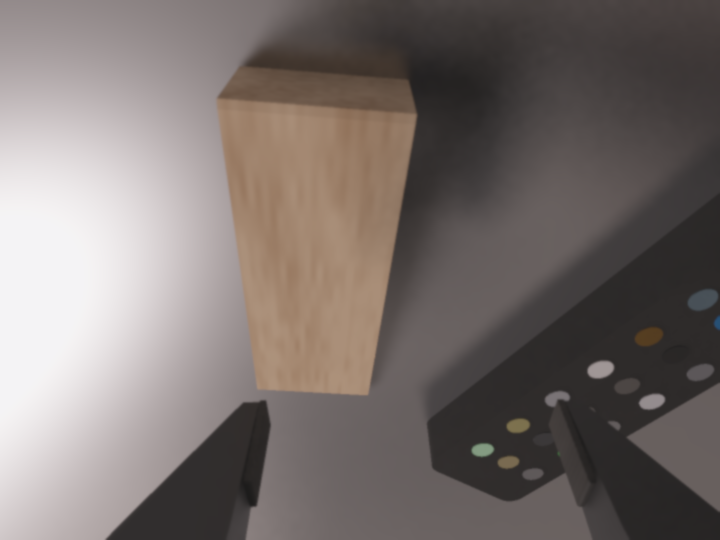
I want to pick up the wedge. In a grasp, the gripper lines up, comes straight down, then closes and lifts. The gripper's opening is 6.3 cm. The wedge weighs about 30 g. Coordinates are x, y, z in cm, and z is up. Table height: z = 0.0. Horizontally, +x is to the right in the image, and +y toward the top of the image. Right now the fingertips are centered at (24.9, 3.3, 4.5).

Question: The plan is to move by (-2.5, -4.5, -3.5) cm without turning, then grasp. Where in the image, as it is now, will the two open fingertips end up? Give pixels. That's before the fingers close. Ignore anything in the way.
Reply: (225, 410) and (414, 410)

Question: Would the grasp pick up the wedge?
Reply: No

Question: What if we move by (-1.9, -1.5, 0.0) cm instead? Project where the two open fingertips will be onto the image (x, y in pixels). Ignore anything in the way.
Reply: (195, 449) and (458, 449)
